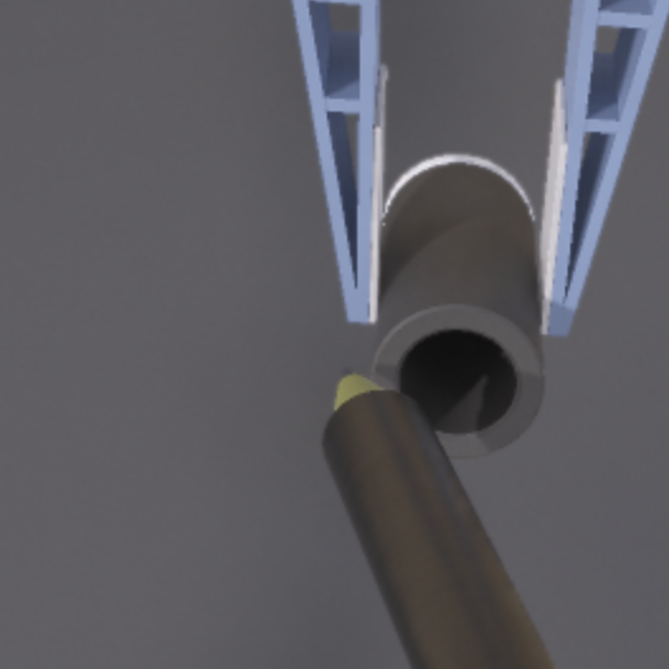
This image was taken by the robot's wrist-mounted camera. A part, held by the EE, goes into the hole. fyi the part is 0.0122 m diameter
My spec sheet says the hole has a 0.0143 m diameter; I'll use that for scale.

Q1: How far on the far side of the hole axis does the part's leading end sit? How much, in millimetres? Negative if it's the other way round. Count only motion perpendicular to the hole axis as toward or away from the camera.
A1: -3.1
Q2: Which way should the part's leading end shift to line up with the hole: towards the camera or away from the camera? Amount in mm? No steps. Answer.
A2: 3.1 mm away
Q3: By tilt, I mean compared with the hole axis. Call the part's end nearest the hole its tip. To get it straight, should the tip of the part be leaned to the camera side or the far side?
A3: Lean it 2° to the camera side.
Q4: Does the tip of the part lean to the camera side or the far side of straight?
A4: It leans to the far side, by 2°.
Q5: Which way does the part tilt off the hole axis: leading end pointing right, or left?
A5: left
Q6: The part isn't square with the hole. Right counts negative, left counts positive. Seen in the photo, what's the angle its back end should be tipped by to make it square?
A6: 15°
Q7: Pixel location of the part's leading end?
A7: (346, 372)
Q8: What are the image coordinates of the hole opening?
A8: (457, 385)
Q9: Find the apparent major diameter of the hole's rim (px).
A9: 118
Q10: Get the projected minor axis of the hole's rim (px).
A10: 104
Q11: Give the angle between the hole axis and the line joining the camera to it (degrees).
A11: 29
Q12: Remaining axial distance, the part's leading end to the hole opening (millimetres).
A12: 4.5 mm
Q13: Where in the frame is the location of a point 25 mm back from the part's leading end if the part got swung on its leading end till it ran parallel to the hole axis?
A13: (334, 486)
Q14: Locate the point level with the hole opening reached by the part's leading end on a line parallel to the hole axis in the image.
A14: (348, 354)
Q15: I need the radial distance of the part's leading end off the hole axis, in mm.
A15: 13.6
